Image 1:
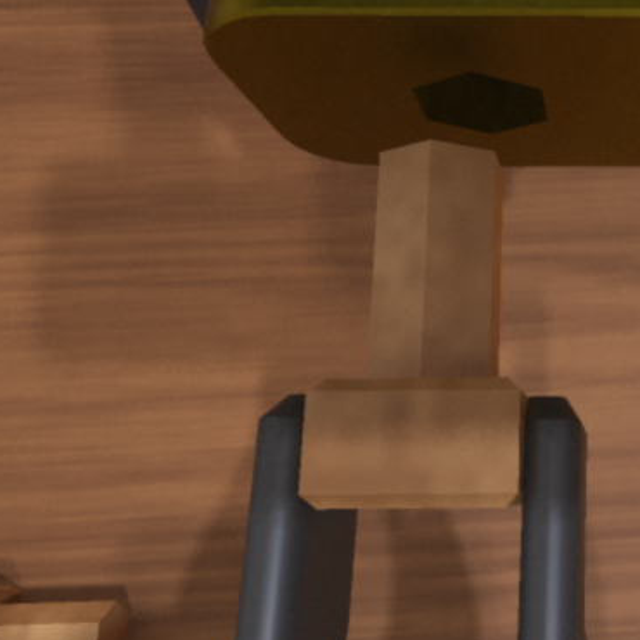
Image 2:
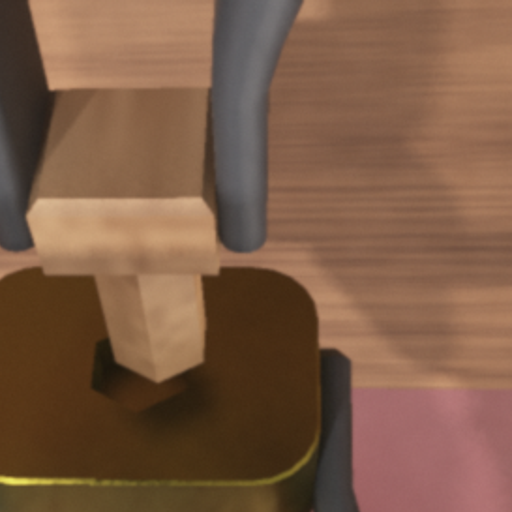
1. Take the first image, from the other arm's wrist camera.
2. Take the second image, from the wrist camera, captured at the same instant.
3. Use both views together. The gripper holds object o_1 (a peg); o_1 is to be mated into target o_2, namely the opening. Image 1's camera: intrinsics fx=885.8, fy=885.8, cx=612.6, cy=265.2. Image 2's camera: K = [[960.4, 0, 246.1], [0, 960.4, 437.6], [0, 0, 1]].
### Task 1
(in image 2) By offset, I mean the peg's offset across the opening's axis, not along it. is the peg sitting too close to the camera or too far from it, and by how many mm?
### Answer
too close to the camera, 1 mm

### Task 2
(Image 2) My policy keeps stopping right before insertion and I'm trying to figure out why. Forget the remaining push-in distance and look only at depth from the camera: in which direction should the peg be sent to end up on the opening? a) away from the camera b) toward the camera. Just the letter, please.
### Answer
a

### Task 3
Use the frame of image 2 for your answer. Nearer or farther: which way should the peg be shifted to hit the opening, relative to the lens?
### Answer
Farther

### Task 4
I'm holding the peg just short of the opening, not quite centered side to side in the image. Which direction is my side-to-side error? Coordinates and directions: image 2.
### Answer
Rightward.
